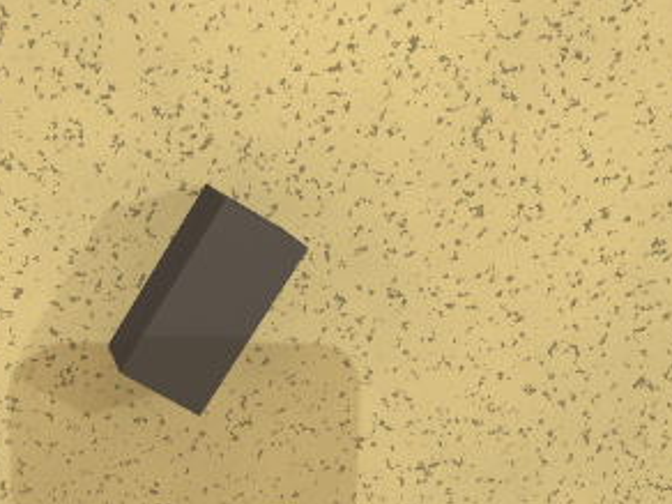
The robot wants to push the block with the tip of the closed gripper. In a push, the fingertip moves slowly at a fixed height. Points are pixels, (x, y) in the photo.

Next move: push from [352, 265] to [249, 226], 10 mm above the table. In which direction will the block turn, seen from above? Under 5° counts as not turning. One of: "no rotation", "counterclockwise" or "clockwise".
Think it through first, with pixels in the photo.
In the photo, it goes mostly left.
The center of mass is at [202, 299].
The push's line passes above the center of mass.
Pushing left, above the center of mass, turns it counterclockwise.
Answer: counterclockwise
